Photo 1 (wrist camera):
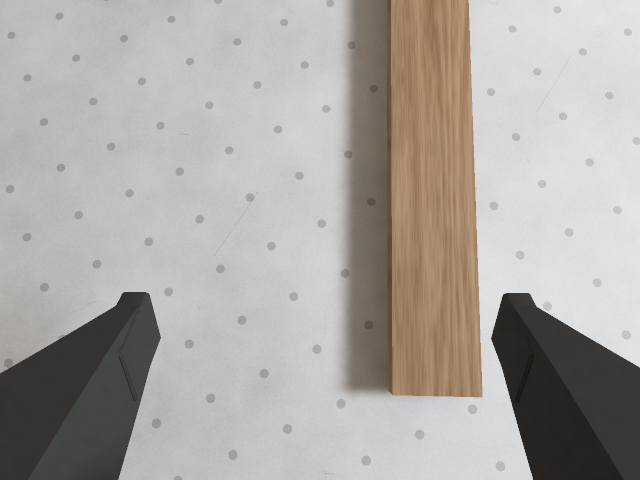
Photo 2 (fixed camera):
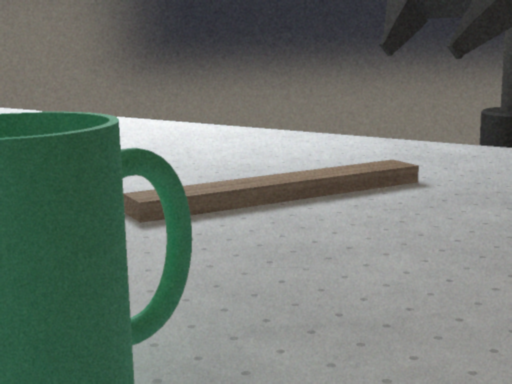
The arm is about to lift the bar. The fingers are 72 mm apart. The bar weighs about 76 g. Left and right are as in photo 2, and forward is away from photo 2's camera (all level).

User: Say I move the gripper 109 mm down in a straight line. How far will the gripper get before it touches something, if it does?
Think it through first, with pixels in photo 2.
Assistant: Path of the gripper's tip: [417, 51] to [413, 191]
Height above the table: 110 mm to 1 mm
After 91 mm, a finger hits the bar at [385, 165].
Answer: About 91 mm
